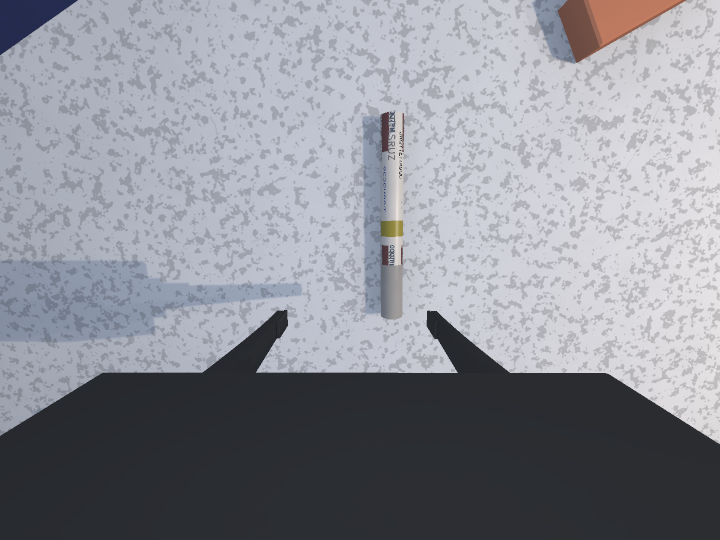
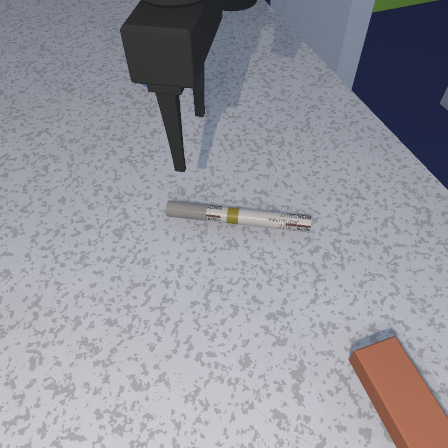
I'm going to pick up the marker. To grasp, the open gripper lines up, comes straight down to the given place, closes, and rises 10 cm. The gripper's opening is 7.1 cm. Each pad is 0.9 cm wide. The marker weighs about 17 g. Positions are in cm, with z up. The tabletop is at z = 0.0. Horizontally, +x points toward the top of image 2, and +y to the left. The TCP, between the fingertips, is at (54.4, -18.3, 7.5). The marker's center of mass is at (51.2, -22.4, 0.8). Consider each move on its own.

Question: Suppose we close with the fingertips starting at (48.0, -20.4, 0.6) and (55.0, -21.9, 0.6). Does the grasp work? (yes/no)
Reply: yes

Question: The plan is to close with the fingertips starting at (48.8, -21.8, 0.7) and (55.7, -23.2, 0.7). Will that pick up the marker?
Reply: Yes

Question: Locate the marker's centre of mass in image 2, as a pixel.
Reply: (237, 216)

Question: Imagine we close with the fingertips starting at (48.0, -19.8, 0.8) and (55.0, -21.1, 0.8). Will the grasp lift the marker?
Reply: Yes

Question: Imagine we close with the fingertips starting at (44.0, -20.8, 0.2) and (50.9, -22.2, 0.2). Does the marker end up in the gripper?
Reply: No.

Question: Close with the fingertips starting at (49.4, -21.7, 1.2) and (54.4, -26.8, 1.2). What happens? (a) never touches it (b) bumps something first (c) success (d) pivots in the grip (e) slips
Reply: e

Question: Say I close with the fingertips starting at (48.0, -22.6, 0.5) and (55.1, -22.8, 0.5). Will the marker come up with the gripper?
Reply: Yes

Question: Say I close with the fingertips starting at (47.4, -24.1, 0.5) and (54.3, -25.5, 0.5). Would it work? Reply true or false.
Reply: true
